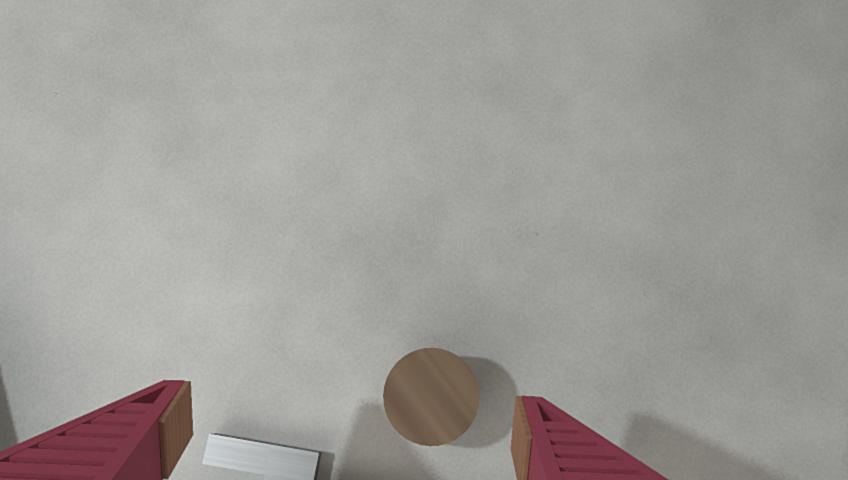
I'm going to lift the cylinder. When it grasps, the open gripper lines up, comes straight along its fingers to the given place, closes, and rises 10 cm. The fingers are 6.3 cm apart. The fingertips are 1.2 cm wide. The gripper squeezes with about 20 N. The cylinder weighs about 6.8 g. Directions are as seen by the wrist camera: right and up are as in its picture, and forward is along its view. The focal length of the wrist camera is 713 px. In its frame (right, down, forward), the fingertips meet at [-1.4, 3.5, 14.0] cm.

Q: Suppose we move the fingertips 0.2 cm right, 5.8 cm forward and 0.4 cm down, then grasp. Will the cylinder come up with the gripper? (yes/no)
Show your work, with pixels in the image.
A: Open fingertips: [267, 373] and [494, 384]
Their height above the table: 0.8 cm
Way in: clear.
The fingers overlap it by 2.2 cm from their tips.
Width at the pads: 2.4 cm
Once gripped, the pads press on it head-on.
Weight: about 6.8 g
Center of mass: [429, 397]
The pads can hold that.
Answer: yes

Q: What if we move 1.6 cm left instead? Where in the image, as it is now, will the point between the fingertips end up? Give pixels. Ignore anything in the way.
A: [274, 415]

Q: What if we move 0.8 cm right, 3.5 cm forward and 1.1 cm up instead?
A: [398, 335]

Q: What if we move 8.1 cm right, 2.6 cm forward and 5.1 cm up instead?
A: [711, 169]
